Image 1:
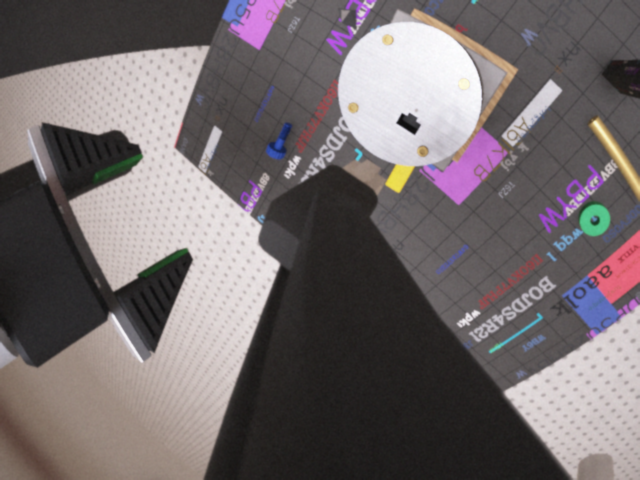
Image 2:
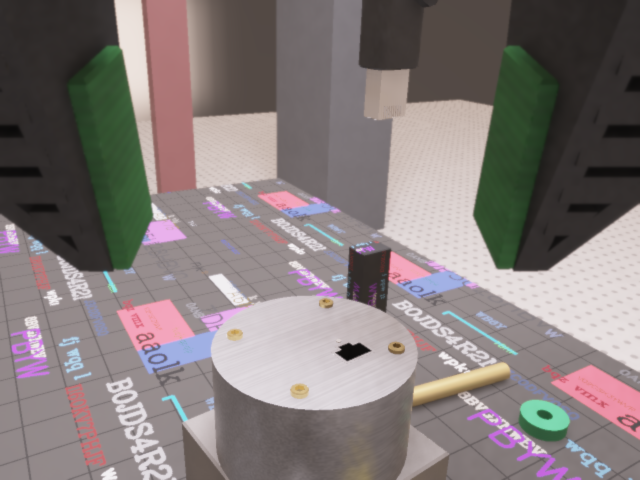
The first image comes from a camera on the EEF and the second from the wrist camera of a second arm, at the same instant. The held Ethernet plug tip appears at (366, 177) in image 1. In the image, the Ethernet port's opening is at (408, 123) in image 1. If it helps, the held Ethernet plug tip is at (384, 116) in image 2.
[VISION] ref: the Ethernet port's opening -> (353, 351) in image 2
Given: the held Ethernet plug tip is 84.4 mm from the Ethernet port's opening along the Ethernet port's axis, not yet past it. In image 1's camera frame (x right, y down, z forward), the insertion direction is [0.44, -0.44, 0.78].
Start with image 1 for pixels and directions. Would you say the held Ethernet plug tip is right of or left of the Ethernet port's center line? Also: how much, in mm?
right, 7 mm
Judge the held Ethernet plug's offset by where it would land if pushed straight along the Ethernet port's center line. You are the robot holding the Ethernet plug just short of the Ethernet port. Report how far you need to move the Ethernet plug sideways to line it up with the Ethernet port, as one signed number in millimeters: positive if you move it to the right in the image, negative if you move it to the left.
-7 mm
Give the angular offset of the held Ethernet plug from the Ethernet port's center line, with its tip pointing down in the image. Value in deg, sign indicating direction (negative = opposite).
-1
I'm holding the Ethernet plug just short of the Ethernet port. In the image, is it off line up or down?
down
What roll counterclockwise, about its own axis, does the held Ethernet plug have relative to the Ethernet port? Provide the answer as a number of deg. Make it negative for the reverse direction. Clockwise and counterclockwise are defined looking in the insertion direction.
0
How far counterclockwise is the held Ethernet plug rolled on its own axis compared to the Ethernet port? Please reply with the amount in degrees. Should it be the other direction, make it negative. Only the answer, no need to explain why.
0
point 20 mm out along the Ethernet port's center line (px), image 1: (398, 130)
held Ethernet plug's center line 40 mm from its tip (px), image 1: (300, 232)
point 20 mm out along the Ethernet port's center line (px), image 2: (356, 303)
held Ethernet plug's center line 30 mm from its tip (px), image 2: (392, 14)
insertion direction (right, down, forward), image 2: [-0.02, 0.93, 0.38]
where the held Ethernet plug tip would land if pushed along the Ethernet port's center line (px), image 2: (368, 345)
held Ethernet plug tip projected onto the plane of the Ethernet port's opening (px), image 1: (420, 131)
